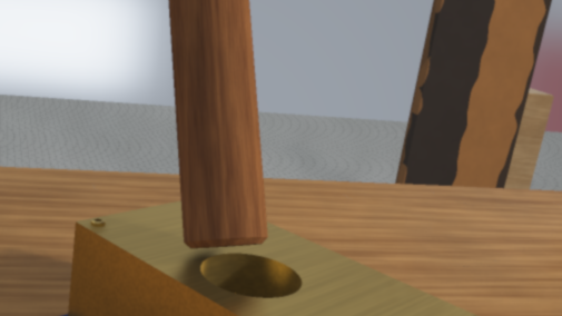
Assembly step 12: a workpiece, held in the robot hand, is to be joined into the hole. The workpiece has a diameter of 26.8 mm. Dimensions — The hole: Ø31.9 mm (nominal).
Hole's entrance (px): (251, 274)
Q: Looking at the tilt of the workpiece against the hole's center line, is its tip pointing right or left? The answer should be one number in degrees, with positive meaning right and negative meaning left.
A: 13
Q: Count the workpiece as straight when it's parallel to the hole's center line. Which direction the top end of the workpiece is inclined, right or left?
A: It is inclined to the left.
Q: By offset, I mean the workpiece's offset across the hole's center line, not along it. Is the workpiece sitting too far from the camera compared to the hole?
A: Yes
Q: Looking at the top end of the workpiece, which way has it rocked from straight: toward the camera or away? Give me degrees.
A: Away from the camera, 23°
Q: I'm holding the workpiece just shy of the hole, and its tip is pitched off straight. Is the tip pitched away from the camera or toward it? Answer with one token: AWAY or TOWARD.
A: TOWARD
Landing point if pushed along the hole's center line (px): (223, 263)
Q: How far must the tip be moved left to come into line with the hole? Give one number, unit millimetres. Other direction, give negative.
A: -9.1
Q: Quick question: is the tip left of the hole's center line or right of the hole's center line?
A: Left
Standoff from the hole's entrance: 6.0 mm
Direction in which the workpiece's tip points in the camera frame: [0.06, 0.99, -0.13]
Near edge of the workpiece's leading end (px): (221, 245)
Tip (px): (226, 246)
